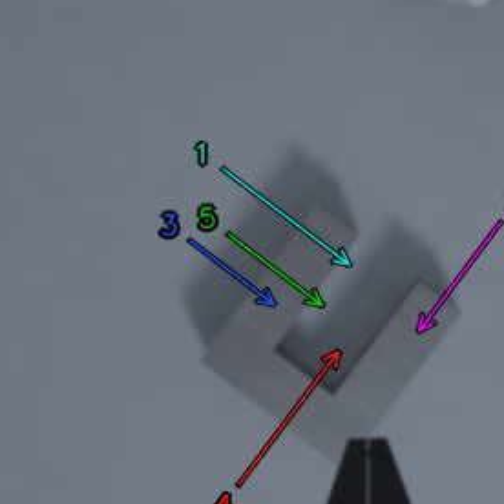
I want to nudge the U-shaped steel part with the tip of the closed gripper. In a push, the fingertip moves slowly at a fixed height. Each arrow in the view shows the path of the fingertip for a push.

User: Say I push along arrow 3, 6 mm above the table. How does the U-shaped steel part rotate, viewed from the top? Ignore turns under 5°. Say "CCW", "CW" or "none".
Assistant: none
